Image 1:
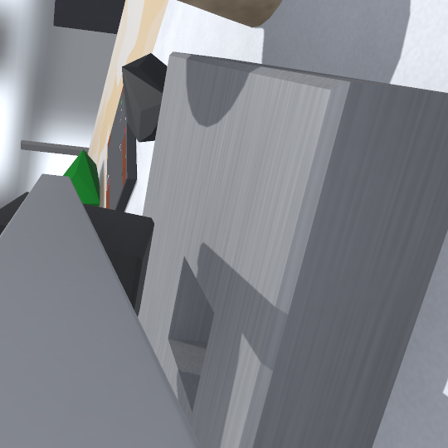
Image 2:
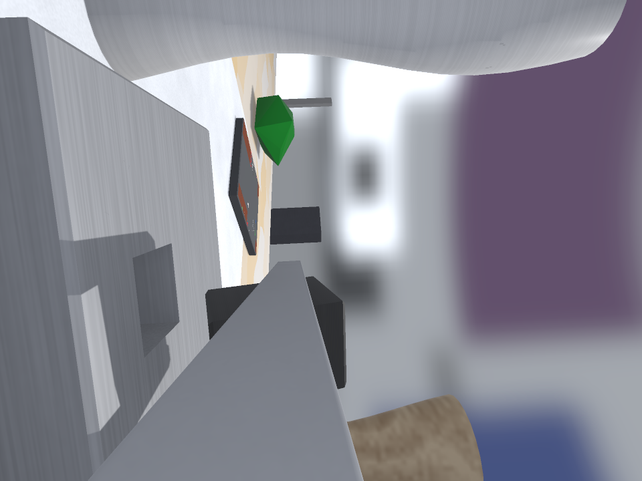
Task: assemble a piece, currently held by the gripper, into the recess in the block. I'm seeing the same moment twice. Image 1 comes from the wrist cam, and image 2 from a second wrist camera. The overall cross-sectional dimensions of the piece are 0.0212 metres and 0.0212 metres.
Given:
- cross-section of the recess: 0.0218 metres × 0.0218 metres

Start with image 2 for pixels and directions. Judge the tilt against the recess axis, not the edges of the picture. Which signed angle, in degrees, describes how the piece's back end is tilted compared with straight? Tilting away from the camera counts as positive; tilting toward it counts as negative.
+16°
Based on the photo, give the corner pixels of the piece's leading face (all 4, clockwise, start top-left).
[205, 294], [208, 324], [216, 411], [212, 366]
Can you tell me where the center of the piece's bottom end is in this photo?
[210, 348]
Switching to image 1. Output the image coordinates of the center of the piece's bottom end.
[141, 288]
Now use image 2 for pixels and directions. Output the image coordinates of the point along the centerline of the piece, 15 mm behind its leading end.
[275, 336]
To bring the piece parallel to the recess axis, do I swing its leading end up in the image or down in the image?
up
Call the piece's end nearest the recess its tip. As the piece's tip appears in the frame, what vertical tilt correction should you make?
Tip tilted up
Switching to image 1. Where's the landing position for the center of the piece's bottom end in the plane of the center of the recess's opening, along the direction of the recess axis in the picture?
[207, 294]
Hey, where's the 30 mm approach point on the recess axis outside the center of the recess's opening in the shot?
[44, 314]
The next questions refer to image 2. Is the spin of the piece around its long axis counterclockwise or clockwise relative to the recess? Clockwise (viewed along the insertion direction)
counterclockwise
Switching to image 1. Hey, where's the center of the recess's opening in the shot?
[187, 327]
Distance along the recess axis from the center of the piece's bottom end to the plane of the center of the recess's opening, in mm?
12.7 mm
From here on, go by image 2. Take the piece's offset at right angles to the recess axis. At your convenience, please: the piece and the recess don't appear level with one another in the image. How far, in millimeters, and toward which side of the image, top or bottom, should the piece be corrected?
Toward the top, 13.0 mm
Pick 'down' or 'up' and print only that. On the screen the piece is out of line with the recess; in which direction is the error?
down
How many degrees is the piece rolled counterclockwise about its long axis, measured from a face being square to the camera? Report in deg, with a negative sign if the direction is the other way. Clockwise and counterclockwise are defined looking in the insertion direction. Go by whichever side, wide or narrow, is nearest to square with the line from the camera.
26
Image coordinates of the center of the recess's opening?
[159, 294]
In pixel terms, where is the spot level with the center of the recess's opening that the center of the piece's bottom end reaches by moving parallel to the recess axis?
[153, 351]
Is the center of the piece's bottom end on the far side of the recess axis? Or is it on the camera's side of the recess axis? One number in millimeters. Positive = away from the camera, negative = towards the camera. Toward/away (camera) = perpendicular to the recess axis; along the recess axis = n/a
-1.9
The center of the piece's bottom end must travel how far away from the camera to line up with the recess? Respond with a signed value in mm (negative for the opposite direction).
1.9
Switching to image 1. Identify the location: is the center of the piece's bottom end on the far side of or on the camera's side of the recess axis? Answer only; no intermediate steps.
camera's side
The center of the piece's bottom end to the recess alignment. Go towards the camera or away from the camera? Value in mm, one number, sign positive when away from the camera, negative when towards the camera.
11.4
